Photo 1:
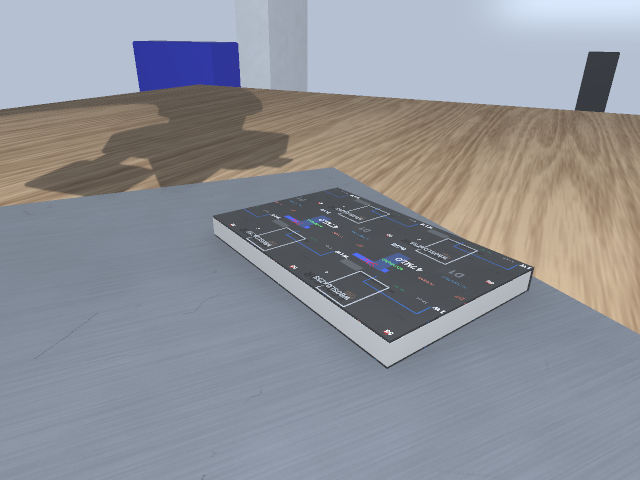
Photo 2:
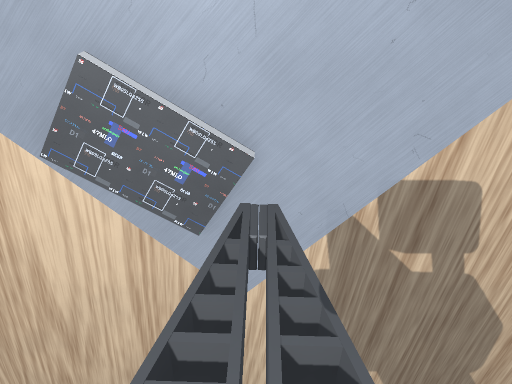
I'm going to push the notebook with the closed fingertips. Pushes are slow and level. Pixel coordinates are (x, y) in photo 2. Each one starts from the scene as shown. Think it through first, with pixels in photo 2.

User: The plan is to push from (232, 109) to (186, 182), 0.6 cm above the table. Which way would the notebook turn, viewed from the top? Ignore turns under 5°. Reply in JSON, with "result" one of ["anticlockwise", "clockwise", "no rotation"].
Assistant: Center of mass: (148, 154)
Looking along the push, its line passes 3.4 cm left of the center of mass.
Pushing on the left turns it clockwise.
Answer: {"result": "clockwise"}

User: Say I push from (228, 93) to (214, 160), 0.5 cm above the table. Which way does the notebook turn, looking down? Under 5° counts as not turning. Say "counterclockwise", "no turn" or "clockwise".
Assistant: Center of mass: (148, 154)
Looking along the push, its line passes 4.7 cm left of the center of mass.
Pushing on the left turns it clockwise.
Answer: clockwise

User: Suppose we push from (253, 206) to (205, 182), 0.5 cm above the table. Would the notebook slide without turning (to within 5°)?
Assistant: Center of mass: (148, 154)
The line of the push goes through the center of mass.
That leaves almost no lever to turn it.
Answer: Yes

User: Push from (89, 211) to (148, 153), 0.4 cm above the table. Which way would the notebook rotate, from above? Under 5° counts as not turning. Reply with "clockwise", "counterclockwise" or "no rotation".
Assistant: Center of mass: (148, 154)
The line of the push goes through the center of mass.
That leaves almost no lever to turn it.
Answer: no rotation

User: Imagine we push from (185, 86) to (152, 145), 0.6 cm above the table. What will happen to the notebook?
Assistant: Center of mass: (148, 154)
The line of the push goes through the center of mass.
That leaves almost no lever to turn it.
Answer: It slides along with almost no turn.

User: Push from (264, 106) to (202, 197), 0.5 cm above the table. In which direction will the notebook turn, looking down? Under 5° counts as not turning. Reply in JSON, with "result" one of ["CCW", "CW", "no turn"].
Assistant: Center of mass: (148, 154)
Looking along the push, its line passes 5.1 cm left of the center of mass.
Pushing on the left turns it clockwise.
Answer: {"result": "CW"}
